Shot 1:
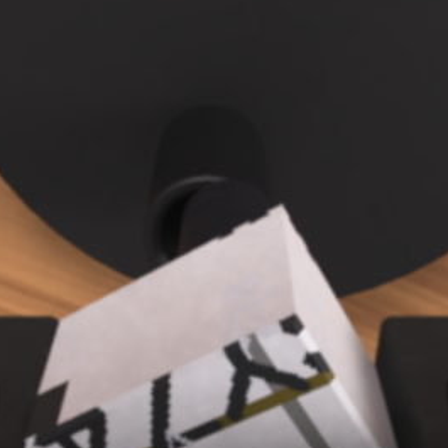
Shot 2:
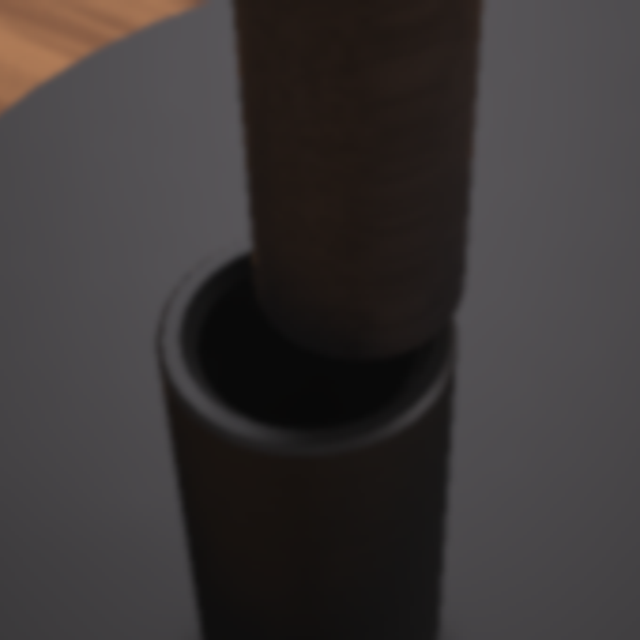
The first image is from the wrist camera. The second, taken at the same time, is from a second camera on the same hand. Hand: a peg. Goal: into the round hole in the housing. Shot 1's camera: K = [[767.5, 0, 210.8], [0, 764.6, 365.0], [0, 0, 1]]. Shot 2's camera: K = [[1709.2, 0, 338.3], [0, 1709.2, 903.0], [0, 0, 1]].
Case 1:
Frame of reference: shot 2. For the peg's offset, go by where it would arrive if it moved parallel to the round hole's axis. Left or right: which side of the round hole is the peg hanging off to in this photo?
right
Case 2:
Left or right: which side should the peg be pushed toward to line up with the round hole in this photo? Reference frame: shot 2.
left
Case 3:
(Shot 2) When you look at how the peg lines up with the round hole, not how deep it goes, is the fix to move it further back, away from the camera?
No
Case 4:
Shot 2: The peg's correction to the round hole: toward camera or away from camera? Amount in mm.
Toward camera, 2.6 mm.
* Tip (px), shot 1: (229, 224)
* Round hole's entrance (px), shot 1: (207, 239)
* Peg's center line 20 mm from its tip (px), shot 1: (229, 308)
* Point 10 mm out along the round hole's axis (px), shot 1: (205, 278)
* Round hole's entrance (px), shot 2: (306, 332)
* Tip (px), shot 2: (360, 279)
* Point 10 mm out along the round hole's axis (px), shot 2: (299, 191)
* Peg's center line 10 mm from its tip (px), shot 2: (358, 132)
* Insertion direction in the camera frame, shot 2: [0.02, 0.44, 0.90]
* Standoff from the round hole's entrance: 0.14 cm
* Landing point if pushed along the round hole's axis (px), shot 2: (360, 297)
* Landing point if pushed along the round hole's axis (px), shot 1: (229, 219)
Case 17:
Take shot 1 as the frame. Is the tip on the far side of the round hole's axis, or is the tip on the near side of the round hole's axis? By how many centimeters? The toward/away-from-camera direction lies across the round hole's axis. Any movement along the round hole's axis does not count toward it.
0.30 cm to the near side
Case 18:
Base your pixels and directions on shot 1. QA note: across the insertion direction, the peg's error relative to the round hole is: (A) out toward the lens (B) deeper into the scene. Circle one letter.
A
